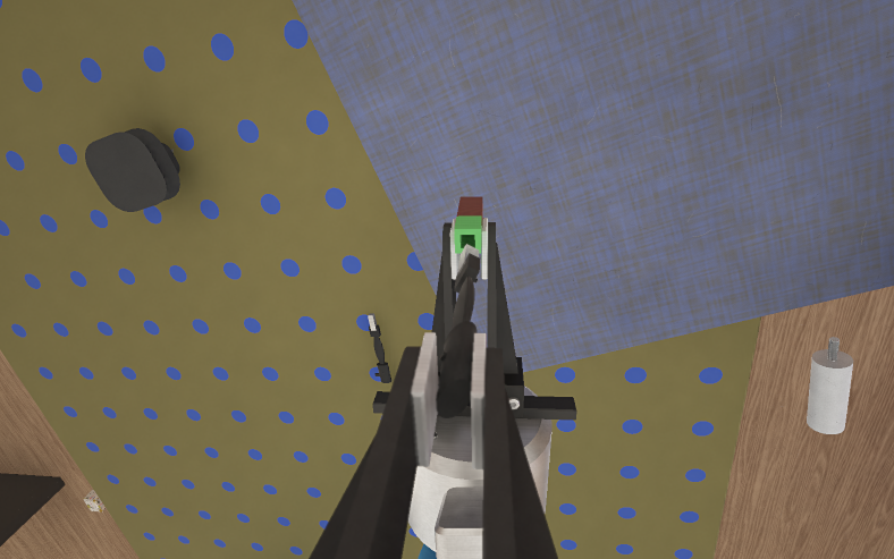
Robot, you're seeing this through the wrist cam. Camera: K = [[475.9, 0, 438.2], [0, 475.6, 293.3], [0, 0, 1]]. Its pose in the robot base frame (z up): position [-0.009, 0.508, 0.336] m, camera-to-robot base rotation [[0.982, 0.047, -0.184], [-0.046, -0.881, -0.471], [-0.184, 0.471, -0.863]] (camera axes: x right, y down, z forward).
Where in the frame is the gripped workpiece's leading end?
[469, 252]
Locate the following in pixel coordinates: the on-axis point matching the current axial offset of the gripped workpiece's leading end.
[465, 260]
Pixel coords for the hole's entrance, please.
[467, 241]
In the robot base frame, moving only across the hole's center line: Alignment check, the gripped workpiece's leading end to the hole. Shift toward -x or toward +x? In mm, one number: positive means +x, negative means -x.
-1
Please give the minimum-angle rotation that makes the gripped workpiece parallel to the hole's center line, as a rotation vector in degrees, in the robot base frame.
[3, 0, 0]
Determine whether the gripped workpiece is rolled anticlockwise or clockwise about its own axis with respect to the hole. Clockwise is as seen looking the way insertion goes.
Clockwise
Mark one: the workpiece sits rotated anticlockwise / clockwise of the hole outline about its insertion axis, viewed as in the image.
clockwise
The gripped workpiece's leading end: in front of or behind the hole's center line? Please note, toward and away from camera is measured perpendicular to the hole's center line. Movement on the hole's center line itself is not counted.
In front
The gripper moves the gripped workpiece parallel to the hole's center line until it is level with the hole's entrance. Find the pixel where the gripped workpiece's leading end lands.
[471, 234]
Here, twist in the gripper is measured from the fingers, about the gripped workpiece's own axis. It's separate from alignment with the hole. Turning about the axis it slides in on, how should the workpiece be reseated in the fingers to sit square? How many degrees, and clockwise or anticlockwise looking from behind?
28 degrees anticlockwise
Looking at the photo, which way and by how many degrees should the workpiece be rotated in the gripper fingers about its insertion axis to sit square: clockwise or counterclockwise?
counterclockwise, 28°
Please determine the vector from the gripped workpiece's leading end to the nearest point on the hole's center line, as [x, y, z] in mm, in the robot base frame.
[-1.4, -2.7, 0.1]
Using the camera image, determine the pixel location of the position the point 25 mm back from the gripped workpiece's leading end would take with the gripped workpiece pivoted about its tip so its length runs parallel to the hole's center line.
[465, 290]
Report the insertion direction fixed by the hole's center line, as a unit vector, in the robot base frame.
[-0.08, 0.02, -1.00]
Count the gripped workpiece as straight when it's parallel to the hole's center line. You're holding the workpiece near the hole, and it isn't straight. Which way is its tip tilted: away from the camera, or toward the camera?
away
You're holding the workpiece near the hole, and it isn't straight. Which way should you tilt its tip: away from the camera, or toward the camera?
toward
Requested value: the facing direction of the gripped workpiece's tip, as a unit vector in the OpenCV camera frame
[0.10, -0.45, 0.89]
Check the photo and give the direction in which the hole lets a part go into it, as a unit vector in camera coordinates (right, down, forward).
[0.10, -0.49, 0.87]
